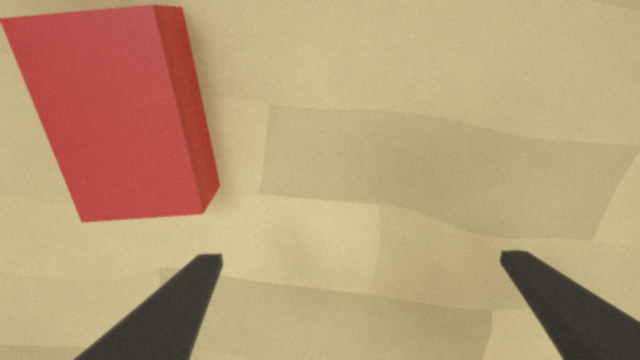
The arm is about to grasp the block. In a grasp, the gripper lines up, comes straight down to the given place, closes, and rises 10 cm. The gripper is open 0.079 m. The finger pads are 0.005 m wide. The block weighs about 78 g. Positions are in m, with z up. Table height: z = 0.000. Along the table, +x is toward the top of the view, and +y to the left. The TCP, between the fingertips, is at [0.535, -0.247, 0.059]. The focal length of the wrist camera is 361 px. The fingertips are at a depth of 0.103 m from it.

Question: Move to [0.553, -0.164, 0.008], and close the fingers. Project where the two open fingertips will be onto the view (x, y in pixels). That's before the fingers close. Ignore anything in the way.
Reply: [43, 142] and [241, 140]

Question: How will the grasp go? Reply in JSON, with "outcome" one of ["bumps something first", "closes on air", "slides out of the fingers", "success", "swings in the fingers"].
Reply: {"outcome": "success"}

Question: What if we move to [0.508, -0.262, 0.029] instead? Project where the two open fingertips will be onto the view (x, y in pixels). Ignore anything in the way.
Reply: [289, 268] and [491, 266]

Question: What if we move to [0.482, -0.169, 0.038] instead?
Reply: [59, 333] and [254, 331]
